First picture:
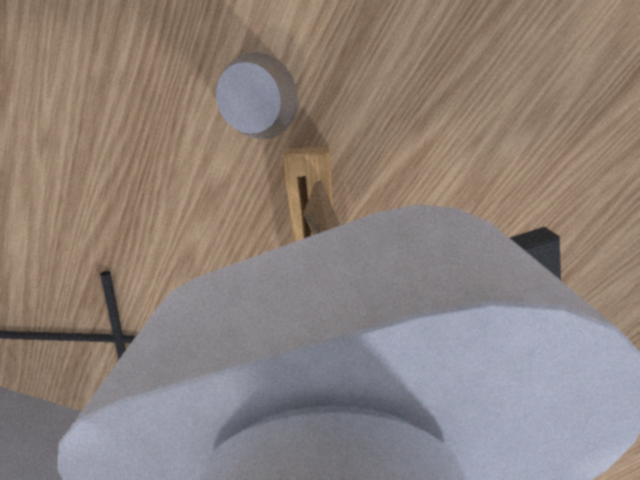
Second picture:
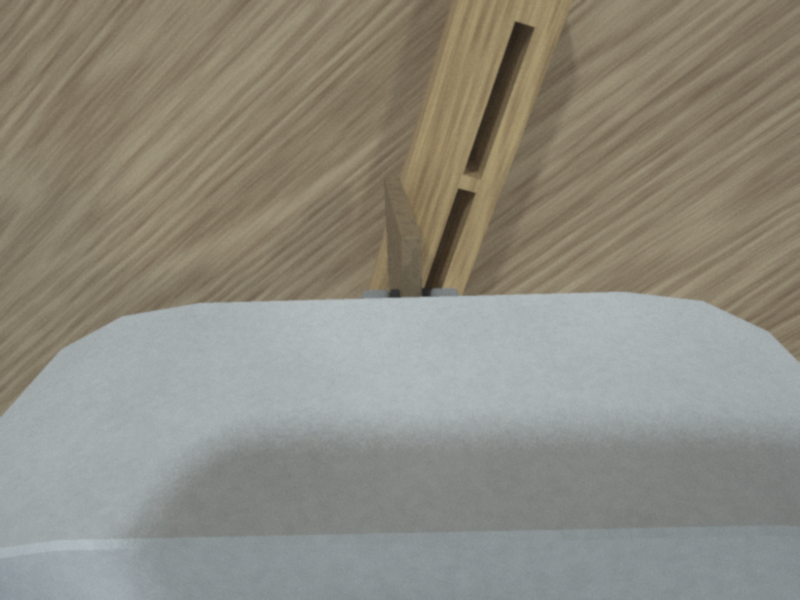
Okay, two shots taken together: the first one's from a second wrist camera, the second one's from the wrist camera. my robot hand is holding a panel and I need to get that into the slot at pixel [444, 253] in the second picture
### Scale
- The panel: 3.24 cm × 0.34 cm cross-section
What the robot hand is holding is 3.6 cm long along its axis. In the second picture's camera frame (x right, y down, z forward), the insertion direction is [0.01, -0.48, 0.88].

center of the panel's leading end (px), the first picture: (330, 210)
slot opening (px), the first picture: (304, 208)
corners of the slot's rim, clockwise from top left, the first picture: (296, 176), (305, 175), (311, 238), (303, 238)
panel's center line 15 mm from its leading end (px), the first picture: (328, 224)
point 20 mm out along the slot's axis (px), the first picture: (302, 224)
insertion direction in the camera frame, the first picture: [0.00, -0.44, 0.90]
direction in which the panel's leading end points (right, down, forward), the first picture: [0.11, -0.49, 0.86]
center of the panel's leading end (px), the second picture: (394, 243)
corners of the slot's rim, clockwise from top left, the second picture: (458, 187), (476, 192), (433, 313), (416, 309)
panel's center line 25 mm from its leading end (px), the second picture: (406, 291)
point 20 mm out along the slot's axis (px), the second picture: (450, 293)
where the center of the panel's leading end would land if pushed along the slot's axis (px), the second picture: (394, 237)
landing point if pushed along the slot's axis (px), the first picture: (330, 208)

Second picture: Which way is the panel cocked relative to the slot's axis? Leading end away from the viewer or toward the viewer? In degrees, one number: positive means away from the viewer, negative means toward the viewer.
1

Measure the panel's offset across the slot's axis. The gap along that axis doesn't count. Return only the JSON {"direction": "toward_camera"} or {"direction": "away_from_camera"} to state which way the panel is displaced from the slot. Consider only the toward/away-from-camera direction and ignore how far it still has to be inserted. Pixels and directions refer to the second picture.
{"direction": "toward_camera"}

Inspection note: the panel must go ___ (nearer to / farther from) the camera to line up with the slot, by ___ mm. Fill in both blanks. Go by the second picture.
Farther from, 4.9 mm

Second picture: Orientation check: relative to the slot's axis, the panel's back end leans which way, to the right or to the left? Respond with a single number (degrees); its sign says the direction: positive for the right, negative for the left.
7

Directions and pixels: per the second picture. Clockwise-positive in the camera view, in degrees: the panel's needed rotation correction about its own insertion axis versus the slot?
18°

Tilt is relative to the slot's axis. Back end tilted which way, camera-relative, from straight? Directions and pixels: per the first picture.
Away from the camera.

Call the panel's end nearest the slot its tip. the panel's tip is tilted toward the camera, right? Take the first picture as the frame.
yes
